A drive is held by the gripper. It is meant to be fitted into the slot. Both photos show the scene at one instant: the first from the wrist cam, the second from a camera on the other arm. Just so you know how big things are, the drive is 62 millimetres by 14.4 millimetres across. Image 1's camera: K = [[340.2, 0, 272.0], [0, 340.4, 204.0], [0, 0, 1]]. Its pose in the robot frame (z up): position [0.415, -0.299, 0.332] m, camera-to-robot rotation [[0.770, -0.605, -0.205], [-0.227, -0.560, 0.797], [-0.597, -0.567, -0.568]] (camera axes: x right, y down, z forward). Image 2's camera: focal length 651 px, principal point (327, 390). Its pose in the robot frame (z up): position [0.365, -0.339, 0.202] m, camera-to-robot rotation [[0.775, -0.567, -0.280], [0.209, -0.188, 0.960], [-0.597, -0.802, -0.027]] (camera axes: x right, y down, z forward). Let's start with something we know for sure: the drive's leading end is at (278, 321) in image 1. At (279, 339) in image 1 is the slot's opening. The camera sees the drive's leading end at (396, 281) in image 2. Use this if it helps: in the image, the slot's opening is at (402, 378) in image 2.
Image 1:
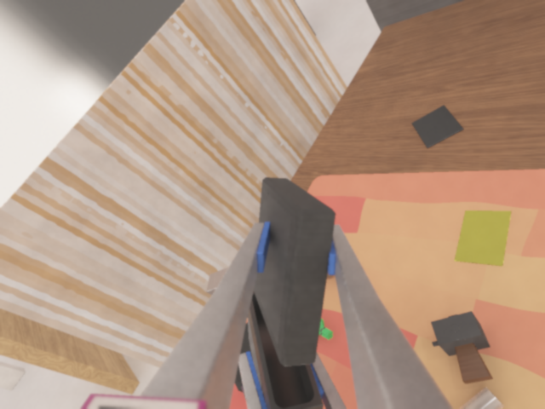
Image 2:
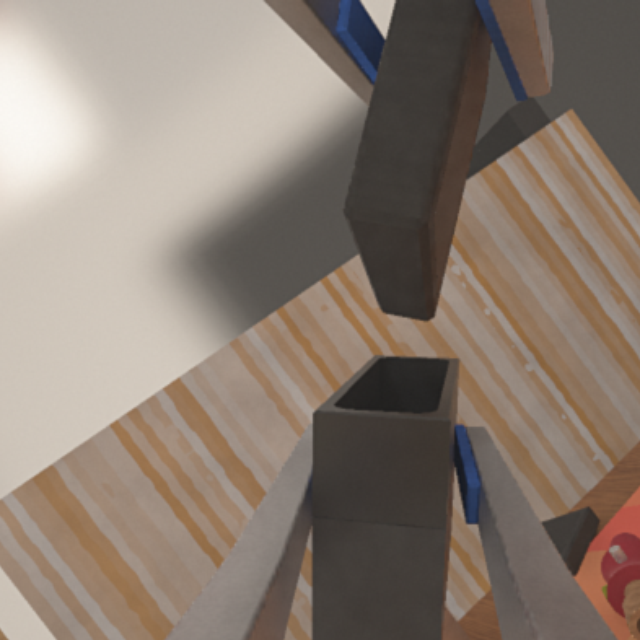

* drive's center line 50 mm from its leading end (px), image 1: (289, 219)
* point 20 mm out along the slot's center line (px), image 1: (279, 314)
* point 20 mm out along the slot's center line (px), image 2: (405, 286)
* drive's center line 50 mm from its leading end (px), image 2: (449, 60)
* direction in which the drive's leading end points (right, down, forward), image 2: [-0.24, 0.97, -0.10]
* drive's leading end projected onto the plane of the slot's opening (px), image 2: (393, 381)
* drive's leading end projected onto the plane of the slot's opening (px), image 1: (278, 347)
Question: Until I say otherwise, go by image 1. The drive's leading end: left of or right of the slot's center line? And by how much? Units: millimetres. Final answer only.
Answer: 0 mm
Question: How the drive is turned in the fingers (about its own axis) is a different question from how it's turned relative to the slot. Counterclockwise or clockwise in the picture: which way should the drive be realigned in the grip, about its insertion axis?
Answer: clockwise
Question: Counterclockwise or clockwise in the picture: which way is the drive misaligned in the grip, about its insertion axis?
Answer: counterclockwise
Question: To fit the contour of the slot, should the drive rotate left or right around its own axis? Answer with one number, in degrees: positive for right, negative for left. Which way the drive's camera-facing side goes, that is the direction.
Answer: 0
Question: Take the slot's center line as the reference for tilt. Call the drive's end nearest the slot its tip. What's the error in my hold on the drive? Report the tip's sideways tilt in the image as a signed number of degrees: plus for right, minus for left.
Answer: -4°
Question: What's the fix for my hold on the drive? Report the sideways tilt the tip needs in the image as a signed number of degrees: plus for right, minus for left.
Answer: 4°
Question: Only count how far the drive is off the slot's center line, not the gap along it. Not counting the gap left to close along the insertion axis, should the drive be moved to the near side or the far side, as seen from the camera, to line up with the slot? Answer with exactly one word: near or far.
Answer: far
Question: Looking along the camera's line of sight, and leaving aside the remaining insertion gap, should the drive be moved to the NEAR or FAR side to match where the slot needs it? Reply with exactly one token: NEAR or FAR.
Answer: FAR
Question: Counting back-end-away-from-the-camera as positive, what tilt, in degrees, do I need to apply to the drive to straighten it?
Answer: -21 degrees
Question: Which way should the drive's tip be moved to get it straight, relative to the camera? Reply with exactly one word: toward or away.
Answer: away
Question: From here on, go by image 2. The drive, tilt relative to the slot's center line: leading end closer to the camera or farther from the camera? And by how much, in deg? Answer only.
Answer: closer, 19°
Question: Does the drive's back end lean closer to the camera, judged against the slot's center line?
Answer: no
